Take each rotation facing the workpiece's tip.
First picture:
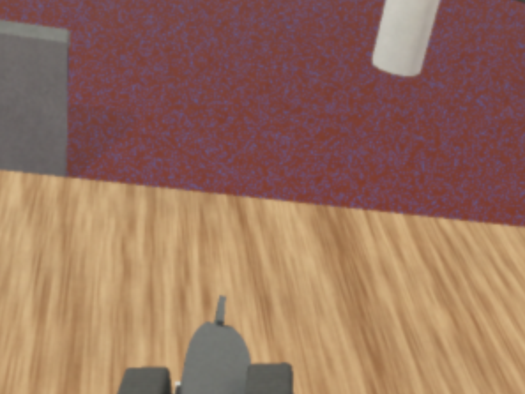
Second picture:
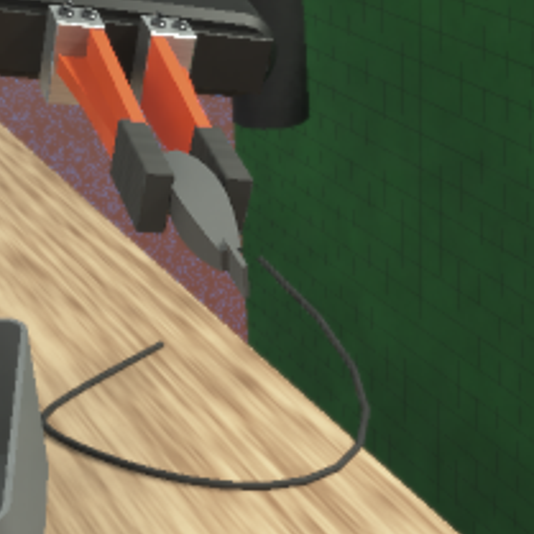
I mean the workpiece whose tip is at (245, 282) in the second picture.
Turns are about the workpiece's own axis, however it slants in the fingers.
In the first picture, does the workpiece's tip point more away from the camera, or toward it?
Away

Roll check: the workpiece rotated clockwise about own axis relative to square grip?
No
